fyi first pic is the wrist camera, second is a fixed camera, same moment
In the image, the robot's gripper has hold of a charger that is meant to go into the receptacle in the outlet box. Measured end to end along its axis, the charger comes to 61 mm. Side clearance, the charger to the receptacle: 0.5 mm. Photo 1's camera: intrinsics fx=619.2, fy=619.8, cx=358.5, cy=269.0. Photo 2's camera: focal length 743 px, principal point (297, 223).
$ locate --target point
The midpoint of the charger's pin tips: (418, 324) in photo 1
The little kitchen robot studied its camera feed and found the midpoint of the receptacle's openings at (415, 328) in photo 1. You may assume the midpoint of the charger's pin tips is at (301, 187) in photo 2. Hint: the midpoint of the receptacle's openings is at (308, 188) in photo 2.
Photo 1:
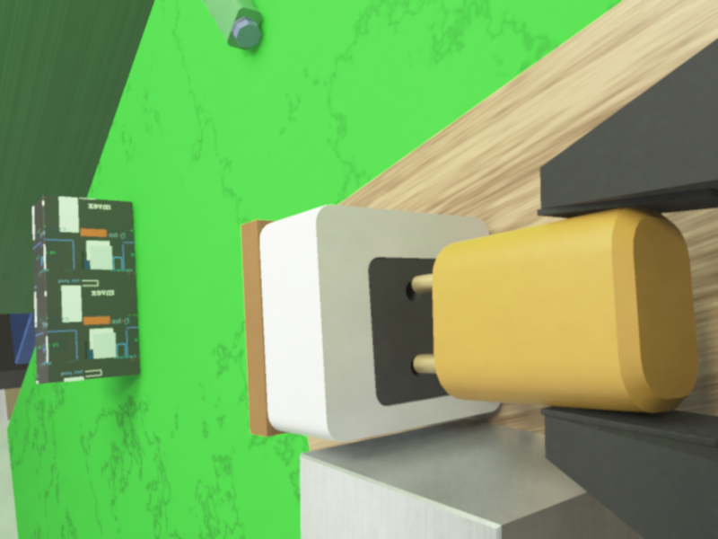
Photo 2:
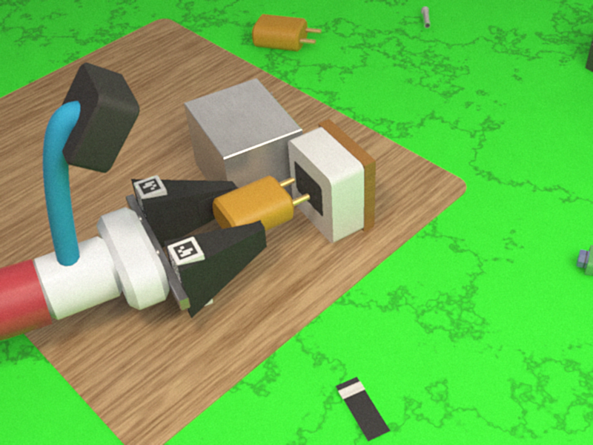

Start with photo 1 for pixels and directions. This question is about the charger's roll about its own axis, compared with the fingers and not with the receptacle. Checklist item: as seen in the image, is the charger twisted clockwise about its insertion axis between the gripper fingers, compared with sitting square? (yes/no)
Yes
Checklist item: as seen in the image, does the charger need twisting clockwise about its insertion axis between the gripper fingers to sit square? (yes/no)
No
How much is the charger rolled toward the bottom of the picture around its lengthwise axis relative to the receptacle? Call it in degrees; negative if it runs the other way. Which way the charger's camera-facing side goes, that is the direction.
-4
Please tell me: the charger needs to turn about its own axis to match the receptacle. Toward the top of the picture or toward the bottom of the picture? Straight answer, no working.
down
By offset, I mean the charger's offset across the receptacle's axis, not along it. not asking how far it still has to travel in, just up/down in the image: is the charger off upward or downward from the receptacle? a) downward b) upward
b
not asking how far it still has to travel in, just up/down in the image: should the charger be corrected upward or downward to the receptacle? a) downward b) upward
a
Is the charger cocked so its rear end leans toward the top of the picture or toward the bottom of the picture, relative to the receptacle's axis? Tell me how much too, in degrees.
0°
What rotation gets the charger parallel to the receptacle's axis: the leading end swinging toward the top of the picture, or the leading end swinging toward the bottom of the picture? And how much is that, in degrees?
0°
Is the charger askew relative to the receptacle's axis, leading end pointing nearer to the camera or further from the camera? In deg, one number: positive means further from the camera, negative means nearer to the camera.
2
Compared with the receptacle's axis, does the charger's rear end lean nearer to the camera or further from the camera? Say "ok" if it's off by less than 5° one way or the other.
ok
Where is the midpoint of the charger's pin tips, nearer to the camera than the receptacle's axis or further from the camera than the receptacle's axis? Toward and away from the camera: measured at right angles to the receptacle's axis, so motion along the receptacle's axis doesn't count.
nearer
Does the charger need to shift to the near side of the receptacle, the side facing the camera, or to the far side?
far
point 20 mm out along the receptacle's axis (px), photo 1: (475, 325)
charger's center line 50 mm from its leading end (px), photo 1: (606, 310)
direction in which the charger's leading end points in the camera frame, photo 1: [-0.59, 0.12, 0.80]
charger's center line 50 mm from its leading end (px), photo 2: (237, 216)
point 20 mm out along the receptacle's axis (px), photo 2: (283, 200)
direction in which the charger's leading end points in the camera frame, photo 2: [0.85, -0.39, 0.36]
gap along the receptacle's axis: 6.4 mm
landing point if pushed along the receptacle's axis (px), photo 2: (308, 184)
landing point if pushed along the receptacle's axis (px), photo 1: (400, 325)
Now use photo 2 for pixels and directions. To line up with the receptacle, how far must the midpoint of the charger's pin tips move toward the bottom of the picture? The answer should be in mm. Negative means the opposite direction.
2.8
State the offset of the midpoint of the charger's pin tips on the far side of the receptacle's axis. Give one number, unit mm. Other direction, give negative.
-4.5
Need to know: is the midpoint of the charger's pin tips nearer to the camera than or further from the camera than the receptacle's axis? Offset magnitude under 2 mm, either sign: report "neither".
nearer
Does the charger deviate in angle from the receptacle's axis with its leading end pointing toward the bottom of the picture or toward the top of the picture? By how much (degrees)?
down, 1°
